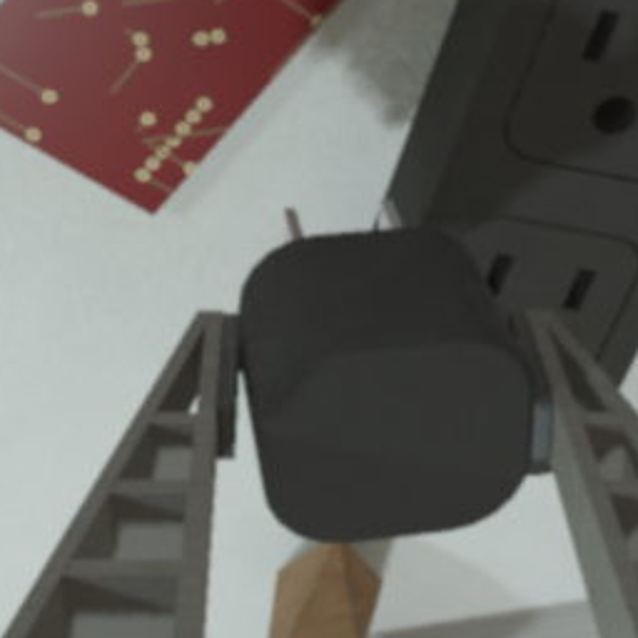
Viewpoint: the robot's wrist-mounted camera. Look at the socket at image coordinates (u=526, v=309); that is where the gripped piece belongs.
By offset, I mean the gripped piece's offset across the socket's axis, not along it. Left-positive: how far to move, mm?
-23.7 mm
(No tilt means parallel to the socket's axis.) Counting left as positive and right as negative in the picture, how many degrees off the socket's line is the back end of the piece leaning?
-6°
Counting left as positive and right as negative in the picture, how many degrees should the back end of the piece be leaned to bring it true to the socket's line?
6°
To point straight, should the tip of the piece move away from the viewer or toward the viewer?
toward
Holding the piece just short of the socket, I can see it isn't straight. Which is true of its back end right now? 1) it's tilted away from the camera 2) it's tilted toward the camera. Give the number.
2
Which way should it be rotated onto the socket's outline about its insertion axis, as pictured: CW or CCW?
CW
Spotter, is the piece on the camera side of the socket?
Yes
